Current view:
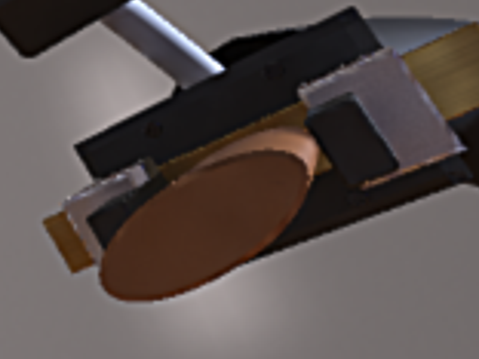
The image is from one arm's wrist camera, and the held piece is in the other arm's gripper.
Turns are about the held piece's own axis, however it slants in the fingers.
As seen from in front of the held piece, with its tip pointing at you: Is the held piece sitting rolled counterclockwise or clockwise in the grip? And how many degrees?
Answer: Counterclockwise, 12 deg

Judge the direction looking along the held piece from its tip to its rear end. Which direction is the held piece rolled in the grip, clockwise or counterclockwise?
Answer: Counterclockwise

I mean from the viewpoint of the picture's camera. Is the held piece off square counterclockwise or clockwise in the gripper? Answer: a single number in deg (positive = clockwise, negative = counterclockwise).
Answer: -12
